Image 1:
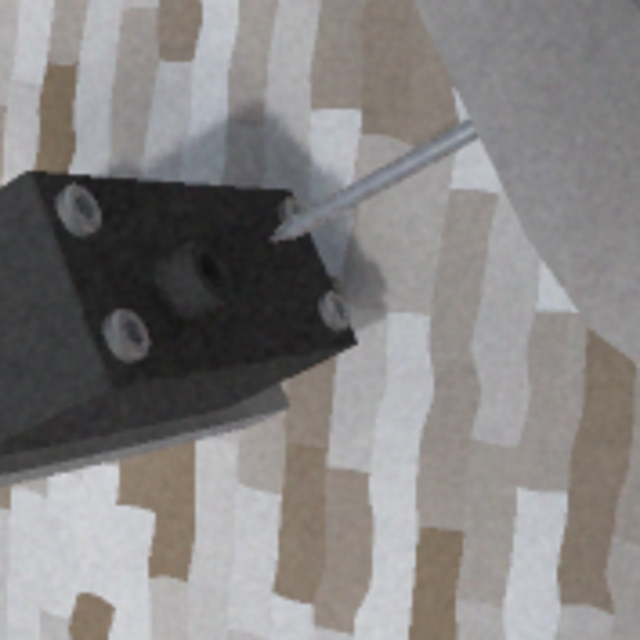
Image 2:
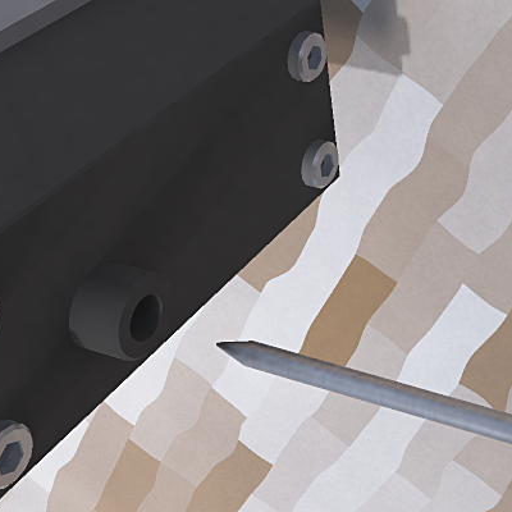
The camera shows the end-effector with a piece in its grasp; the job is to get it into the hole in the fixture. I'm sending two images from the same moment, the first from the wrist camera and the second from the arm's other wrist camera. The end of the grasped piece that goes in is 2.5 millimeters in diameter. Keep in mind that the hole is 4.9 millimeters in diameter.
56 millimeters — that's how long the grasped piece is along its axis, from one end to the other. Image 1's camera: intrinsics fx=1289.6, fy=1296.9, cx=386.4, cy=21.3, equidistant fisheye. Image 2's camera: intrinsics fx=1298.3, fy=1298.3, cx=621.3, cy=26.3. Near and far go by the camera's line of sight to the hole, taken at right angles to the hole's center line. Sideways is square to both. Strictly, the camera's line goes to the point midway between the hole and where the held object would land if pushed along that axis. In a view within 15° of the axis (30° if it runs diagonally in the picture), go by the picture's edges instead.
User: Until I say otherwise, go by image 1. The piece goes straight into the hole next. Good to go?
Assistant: Yes. It's lined up and straight, so guide it straight in.
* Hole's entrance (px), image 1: (212, 270)
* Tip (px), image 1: (268, 241)
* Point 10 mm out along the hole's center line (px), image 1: (277, 235)
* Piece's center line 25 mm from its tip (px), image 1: (443, 145)
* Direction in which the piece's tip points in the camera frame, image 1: [-0.83, 0.49, 0.28]
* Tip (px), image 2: (217, 344)
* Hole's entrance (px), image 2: (146, 317)
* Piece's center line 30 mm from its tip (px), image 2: (490, 423)
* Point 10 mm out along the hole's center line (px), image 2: (229, 341)
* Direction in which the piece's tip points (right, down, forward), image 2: [-0.93, -0.16, 0.32]
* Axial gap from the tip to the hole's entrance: 8.9 mm
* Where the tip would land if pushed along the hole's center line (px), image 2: (143, 323)
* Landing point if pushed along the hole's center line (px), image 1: (211, 272)
